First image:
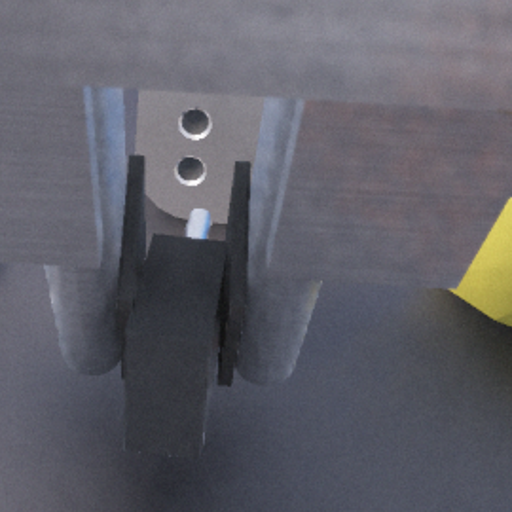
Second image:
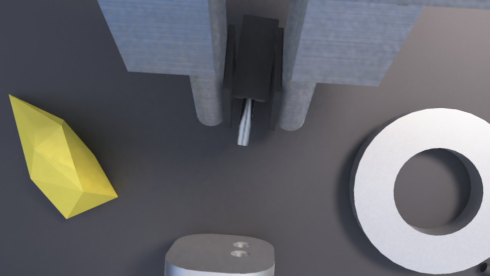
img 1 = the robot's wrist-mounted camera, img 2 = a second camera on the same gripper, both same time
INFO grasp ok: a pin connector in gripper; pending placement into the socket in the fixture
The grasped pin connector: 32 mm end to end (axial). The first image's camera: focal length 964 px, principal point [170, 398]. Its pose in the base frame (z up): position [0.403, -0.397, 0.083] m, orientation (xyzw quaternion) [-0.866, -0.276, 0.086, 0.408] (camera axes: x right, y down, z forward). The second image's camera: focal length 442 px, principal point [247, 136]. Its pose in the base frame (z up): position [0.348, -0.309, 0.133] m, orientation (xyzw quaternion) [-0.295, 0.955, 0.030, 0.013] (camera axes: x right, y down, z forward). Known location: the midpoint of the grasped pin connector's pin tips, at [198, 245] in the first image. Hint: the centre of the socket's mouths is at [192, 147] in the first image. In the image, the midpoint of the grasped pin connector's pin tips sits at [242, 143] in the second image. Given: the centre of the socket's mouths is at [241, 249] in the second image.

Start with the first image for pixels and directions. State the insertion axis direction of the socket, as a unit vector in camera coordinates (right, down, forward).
[0.04, -0.65, 0.76]
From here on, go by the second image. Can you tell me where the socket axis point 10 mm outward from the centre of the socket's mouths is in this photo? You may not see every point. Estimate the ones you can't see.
[243, 213]
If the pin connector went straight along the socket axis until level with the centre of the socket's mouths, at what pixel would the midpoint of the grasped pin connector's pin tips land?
[236, 248]
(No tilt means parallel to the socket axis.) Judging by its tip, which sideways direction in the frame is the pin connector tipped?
Left
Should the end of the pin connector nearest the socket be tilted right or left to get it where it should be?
right
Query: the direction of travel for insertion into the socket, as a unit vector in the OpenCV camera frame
[-0.06, 1.00, 0.05]
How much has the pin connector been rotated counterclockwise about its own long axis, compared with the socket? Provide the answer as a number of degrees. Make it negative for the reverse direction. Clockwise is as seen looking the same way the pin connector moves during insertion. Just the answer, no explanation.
2
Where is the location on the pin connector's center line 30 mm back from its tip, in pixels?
[259, 32]
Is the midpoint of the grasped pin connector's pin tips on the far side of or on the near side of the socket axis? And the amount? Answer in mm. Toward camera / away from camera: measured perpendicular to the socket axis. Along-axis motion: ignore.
0 mm
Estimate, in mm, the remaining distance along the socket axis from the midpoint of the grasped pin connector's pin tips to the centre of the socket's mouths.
29 mm
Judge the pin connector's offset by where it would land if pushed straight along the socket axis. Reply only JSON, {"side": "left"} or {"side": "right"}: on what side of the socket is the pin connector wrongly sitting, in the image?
{"side": "left"}
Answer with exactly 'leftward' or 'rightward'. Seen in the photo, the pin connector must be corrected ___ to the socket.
rightward
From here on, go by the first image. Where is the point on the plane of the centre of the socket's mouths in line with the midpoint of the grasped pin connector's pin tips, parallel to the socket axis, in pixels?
[202, 147]
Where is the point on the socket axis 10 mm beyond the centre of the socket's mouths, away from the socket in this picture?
[191, 178]
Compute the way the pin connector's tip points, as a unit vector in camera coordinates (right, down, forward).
[0.13, -0.64, 0.76]
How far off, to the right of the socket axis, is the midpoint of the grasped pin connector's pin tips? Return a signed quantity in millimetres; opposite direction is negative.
1
